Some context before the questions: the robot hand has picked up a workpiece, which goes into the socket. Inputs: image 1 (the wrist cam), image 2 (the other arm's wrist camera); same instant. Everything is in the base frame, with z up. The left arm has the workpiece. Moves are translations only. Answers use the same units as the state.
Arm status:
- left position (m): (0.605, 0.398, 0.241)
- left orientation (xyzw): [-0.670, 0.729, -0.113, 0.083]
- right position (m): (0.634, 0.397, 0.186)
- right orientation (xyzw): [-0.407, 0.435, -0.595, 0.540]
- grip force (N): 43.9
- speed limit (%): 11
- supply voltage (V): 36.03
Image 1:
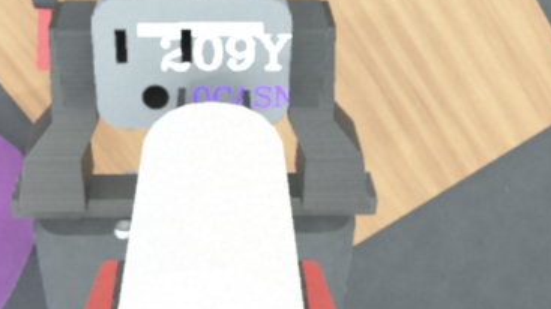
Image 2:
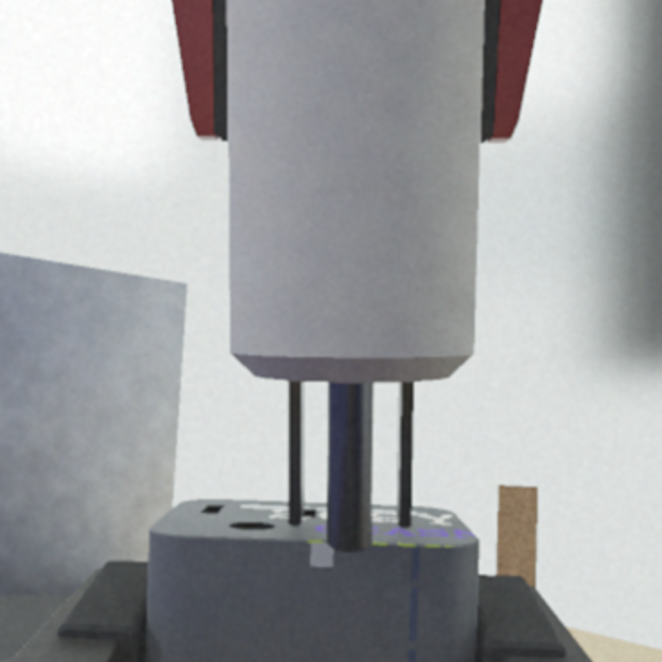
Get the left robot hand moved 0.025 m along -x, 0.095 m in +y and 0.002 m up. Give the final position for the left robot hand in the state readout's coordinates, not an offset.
(0.580, 0.493, 0.243)
